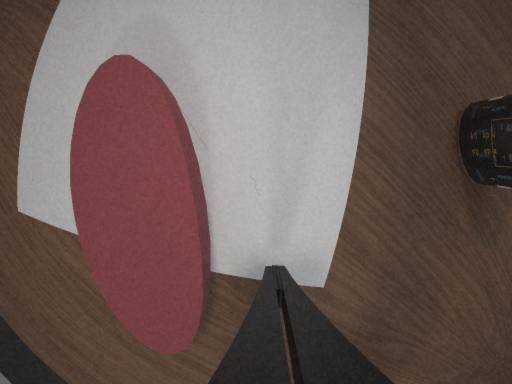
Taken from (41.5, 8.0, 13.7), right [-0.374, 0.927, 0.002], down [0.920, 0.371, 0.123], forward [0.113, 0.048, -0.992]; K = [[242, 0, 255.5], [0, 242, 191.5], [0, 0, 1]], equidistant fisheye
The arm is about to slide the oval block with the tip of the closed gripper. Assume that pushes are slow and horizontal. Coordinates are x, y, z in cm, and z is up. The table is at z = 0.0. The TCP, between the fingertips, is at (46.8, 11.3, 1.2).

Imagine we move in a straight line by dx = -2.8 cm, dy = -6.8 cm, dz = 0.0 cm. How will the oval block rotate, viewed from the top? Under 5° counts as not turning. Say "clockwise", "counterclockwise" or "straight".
counterclockwise

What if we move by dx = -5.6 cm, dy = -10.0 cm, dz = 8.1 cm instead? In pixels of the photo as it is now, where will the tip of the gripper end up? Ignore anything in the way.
(33, 74)
